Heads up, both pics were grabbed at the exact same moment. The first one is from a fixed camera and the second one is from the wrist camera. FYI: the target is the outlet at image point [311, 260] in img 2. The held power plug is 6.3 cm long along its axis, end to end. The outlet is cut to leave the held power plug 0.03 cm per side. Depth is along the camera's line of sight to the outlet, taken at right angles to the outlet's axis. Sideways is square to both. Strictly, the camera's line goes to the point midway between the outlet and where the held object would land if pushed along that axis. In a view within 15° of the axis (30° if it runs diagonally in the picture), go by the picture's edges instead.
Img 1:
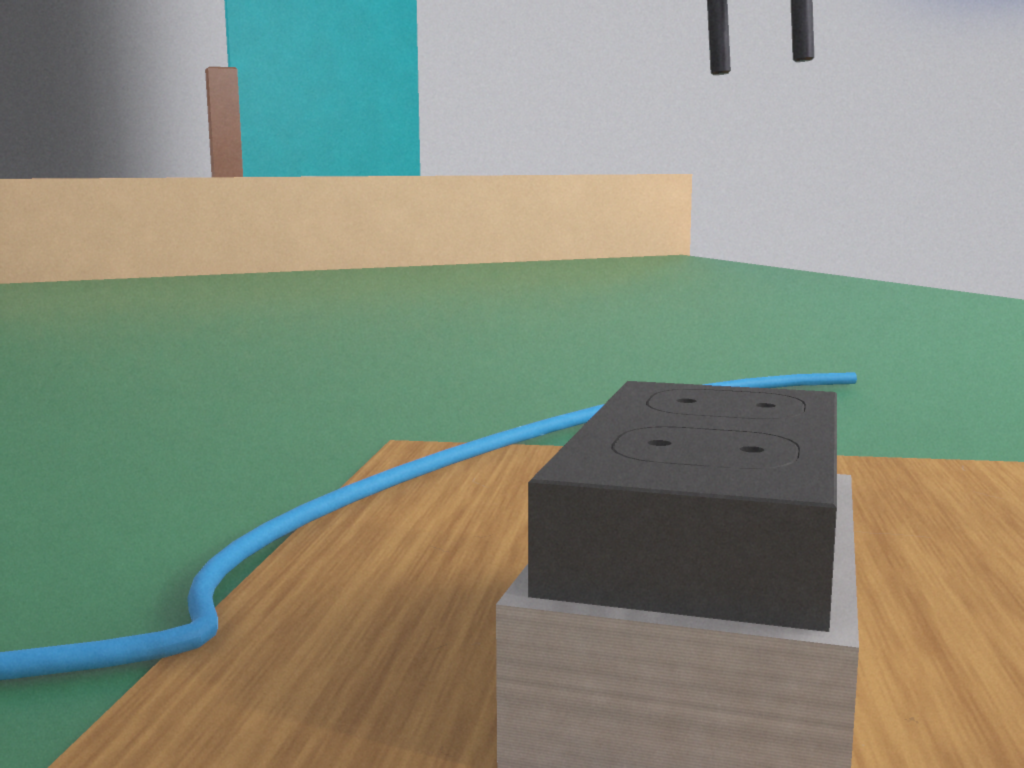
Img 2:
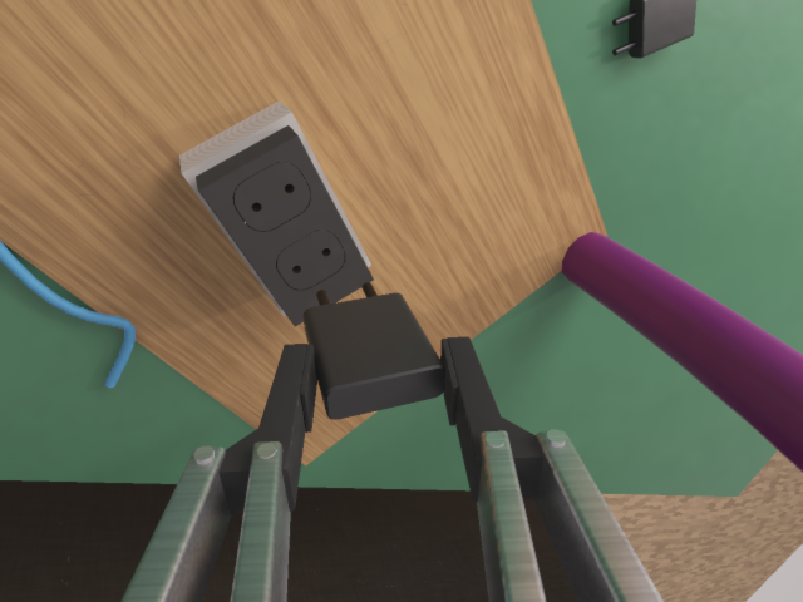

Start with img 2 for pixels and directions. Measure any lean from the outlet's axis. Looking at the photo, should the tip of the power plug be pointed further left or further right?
It should be pointed further left.
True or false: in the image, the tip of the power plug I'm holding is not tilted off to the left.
True
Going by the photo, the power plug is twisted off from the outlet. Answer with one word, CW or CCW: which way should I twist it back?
CCW
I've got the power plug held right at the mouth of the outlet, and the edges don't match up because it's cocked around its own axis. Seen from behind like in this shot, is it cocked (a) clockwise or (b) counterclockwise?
a
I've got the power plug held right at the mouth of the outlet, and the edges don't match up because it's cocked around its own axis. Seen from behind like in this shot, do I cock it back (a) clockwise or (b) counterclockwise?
b
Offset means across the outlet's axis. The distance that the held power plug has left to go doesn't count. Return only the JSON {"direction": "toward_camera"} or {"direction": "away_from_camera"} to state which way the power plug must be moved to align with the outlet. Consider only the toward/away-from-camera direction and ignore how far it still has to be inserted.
{"direction": "away_from_camera"}
